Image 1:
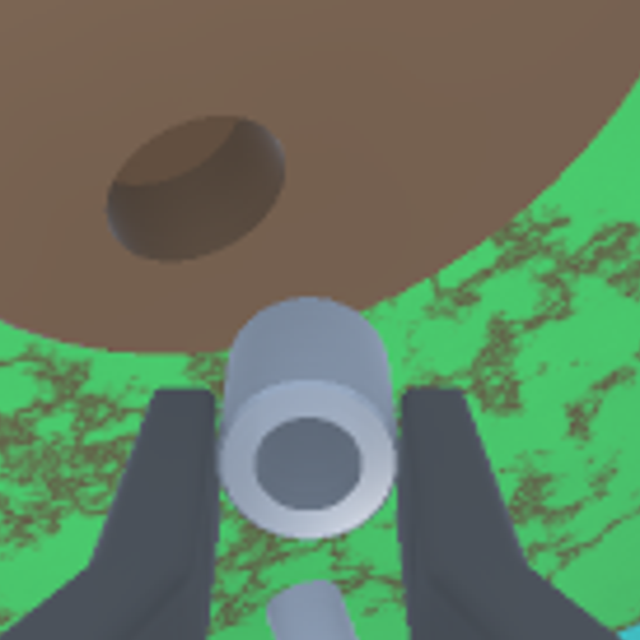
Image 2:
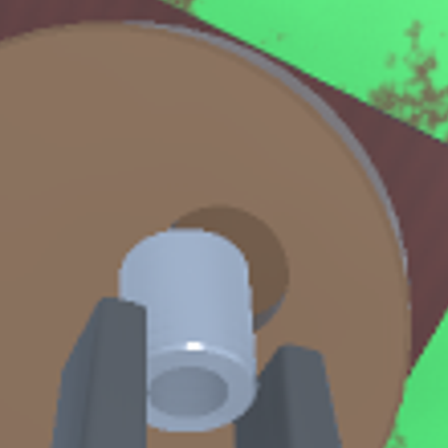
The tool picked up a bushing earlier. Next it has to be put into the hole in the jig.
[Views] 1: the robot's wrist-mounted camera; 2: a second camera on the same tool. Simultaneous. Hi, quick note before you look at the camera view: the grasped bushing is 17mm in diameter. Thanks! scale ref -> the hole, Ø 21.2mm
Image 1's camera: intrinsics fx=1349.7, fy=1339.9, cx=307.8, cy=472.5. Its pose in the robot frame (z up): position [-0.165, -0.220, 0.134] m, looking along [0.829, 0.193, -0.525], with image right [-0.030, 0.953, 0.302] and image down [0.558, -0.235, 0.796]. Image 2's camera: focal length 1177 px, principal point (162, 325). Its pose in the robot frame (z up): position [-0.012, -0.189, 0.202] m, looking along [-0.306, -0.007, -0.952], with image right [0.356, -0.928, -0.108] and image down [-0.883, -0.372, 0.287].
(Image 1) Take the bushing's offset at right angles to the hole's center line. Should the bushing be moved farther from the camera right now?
No
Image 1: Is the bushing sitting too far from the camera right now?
Yes
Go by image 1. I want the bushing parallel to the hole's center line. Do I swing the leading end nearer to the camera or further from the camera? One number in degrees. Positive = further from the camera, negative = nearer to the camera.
-33
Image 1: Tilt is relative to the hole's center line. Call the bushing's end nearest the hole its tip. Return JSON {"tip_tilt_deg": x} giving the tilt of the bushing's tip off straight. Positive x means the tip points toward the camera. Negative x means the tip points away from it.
{"tip_tilt_deg": -33}
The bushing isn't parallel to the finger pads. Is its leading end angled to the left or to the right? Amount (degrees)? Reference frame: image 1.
0 degrees
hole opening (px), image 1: (197, 192)
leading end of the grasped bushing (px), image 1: (308, 372)
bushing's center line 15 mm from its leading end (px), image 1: (308, 439)
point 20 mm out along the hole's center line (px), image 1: (263, 321)
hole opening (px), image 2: (220, 274)
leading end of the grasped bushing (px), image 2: (184, 275)
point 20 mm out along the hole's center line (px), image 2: (199, 303)
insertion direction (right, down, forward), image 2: [0.18, -0.25, 0.95]
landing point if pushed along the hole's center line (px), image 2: (211, 242)
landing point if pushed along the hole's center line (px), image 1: (224, 211)
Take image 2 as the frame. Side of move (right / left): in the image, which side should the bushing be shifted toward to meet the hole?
Right
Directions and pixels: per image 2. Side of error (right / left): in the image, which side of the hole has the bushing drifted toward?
Left
